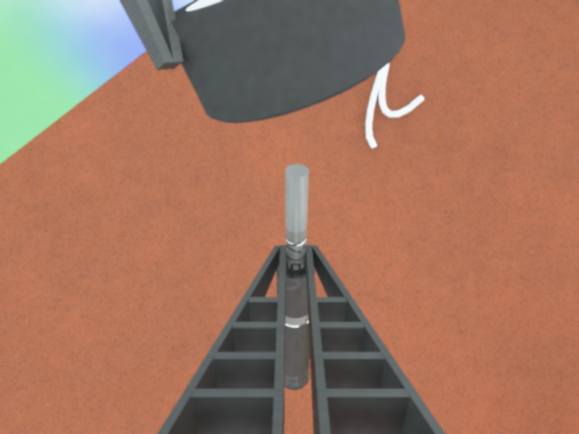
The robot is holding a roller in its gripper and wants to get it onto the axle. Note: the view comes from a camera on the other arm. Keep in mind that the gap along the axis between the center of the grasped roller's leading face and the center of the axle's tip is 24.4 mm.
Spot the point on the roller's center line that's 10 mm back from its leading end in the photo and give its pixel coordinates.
(283, 22)
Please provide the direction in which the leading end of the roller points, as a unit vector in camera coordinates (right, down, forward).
[0.34, 0.77, 0.54]
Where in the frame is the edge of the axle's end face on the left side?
(285, 170)
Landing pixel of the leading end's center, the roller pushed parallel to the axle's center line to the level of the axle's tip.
(299, 173)
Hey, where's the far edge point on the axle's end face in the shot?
(297, 164)
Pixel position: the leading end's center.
(301, 72)
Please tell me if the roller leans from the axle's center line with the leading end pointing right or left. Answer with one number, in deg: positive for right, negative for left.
20
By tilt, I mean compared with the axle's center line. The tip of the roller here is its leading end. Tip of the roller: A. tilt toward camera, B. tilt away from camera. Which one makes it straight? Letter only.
B
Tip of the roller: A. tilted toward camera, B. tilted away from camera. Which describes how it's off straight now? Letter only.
A
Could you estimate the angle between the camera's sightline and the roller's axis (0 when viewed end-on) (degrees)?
74°
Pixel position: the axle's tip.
(297, 170)
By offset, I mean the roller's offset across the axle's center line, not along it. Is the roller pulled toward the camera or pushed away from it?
pulled
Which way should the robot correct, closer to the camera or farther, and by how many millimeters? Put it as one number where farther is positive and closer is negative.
+1.1 mm
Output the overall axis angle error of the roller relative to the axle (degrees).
21°
